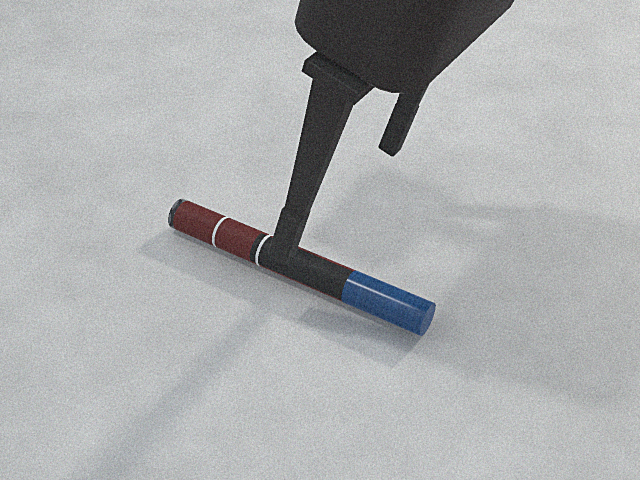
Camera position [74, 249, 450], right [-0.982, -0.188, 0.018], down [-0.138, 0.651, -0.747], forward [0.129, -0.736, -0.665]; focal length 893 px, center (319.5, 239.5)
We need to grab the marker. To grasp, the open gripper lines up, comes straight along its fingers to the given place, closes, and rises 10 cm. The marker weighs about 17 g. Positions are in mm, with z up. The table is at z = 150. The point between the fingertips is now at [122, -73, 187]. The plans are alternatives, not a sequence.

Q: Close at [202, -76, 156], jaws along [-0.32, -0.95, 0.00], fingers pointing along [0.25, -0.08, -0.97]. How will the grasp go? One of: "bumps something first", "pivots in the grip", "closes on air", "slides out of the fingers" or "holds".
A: holds

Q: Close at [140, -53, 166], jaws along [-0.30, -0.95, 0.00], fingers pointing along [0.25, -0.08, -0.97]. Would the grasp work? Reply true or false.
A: false

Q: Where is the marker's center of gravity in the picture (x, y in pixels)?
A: [295, 263]

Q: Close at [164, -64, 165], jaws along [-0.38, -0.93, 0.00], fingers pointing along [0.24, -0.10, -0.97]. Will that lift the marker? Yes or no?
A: No

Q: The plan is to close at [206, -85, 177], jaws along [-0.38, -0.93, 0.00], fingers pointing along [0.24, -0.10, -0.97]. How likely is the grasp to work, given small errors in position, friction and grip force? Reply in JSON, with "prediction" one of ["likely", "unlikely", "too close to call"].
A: {"prediction": "unlikely"}

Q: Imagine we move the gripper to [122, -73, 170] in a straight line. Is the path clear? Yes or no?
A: Yes

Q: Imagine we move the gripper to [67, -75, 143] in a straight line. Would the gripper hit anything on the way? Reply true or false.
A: true

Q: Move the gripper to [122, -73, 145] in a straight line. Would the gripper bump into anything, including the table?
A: Yes.

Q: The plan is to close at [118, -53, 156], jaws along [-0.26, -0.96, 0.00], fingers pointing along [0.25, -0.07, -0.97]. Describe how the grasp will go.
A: It's held firmly, and lifts cleanly.
